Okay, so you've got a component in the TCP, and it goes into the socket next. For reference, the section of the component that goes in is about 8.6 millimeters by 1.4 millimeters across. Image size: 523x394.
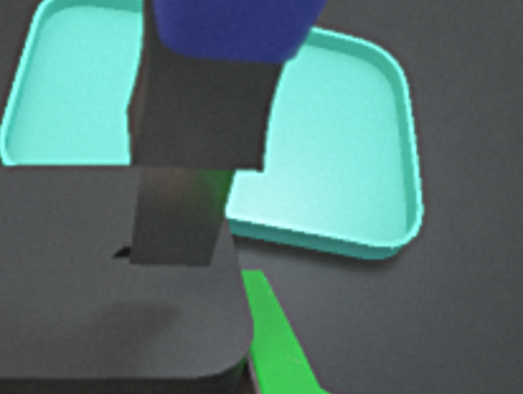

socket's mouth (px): (150, 250)
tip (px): (169, 260)
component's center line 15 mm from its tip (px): (190, 152)
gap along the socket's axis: 0.56 cm
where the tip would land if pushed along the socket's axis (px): (163, 296)
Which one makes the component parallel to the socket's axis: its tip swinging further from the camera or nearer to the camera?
nearer
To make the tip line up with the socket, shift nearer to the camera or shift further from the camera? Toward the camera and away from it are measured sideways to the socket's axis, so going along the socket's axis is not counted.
further
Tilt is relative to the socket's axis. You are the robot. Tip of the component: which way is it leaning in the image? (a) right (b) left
b
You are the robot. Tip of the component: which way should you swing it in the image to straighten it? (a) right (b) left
a
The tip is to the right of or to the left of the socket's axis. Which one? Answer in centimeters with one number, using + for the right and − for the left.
+0.22
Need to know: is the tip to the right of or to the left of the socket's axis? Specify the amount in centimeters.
0.22 cm right
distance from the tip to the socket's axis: 0.75 cm
